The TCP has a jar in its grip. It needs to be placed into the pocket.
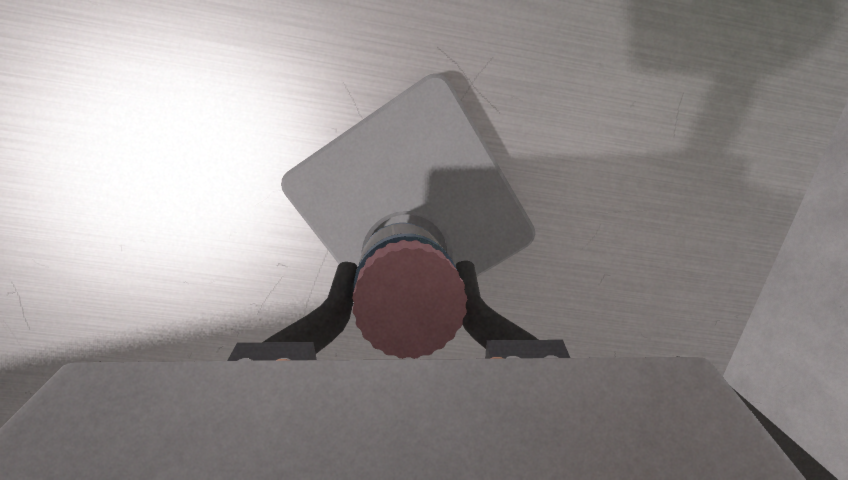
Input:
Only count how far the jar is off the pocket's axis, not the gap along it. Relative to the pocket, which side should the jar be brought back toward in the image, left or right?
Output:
Right
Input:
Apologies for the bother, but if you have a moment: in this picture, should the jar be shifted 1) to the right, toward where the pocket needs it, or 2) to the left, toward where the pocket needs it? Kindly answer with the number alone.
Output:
1
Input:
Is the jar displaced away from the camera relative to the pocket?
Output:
No
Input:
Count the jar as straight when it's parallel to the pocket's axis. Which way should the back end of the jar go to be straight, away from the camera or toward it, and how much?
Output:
Away from the camera, 9.7 degrees.
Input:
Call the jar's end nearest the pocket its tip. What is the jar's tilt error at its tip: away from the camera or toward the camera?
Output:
The tip is off by 9.7° away from the camera.
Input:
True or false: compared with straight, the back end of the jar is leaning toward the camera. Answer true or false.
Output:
true
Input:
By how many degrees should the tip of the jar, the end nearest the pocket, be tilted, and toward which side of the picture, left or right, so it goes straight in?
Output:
2.5° to the right
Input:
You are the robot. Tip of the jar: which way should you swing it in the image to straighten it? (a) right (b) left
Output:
a
